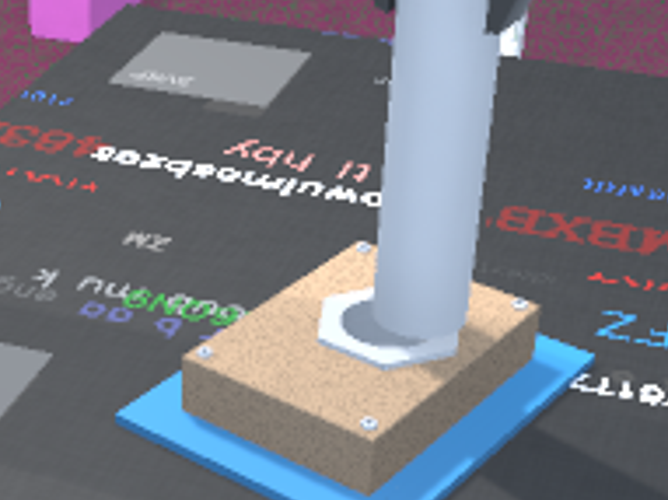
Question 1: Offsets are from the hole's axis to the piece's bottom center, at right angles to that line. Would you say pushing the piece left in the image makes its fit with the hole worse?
No
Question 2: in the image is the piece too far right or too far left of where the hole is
too far right
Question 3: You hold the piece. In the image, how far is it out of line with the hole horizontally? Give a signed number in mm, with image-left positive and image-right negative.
-9.9 mm
